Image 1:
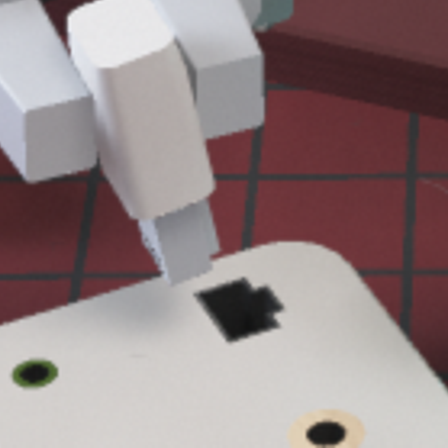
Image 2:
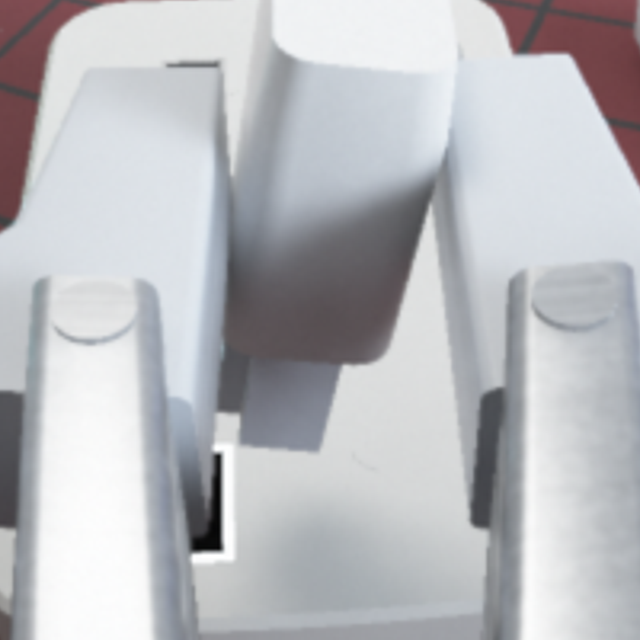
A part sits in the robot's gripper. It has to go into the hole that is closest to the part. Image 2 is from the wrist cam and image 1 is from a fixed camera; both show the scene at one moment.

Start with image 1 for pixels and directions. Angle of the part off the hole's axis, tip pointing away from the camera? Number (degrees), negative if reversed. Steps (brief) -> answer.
If it were straight, the part would be seen about 53° from end-on
It's seen about 51° from end-on
Its rear end leans 53 - 51 = 2° nearer to the camera, so its tip points further from the camera
So: 2
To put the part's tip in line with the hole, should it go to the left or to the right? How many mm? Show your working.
Tip at [179, 257], hole at [236, 310]
Gap along the axis ≈ 13.7 mm
Pushed straight in, it lands at [182, 332]
Its miss has a component of 55.4 px to the left
Scale that way ≈ 6.9 px/mm
Offset = 55.4 / 6.9 = 8.0 mm
So: Right, 8.0 mm
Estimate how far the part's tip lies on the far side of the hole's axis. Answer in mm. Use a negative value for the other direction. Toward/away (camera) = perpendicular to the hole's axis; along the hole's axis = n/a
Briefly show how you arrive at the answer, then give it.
Image 1: tip at [179, 257], hole at [236, 310]
Image 2: tip at [279, 397], hole at [185, 502]
Let g be the gap along the axis, d the offset away from image 1's camera, and s the offset to the right in image 1
s ≈ -8.0 mm
In image 1 it looks 8.1 mm out along the axis: 0.79 g + 0.62 d + 0.01 s = 8.1
In image 2 it looks 7.8 mm out along the axis: 0.57 g - 0.72 d + 0.4 s = 7.8
Solving: g = 13.8 mm, d = -4.4 mm
So: -4.4
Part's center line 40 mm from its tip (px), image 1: [122, 40]
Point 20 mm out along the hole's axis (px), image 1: [233, 201]
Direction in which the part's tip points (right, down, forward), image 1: [0.09, 0.84, 0.53]
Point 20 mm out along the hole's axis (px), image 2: [164, 365]
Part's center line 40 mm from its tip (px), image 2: [357, 21]
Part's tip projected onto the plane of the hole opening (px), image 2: [285, 488]
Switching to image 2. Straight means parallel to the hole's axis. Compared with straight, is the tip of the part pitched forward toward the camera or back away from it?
The tip is pitched back away from the camera.
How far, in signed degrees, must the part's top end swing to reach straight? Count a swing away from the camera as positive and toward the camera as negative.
+2°
